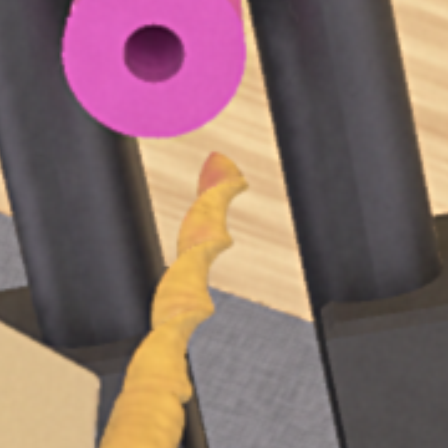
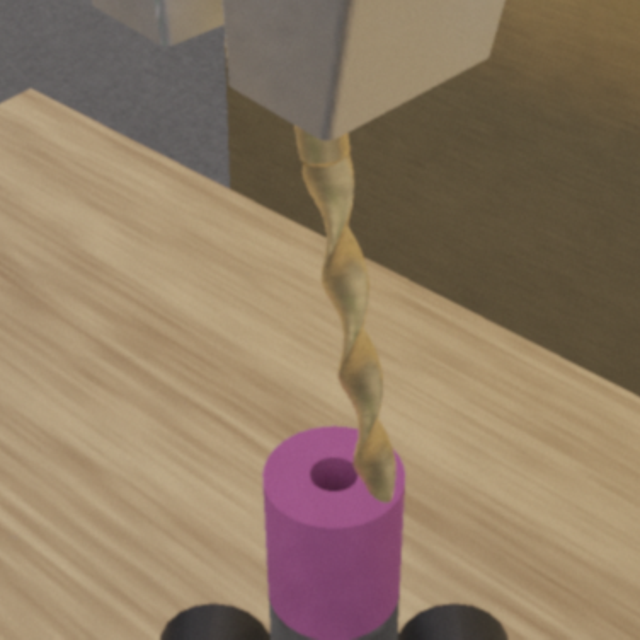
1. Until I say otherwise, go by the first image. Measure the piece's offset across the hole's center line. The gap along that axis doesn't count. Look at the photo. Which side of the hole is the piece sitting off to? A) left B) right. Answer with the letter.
B
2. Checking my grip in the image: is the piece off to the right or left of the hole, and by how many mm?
Right, 5.3 mm
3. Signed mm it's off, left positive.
-5.3 mm
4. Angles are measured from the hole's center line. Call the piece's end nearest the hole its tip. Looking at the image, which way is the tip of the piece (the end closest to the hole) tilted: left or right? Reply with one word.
right
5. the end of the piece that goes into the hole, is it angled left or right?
right
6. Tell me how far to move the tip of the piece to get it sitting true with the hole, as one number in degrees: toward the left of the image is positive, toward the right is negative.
8.3°
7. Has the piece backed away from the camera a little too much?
Yes
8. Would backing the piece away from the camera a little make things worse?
Yes
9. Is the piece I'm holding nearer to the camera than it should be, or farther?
It's farther than it should be.
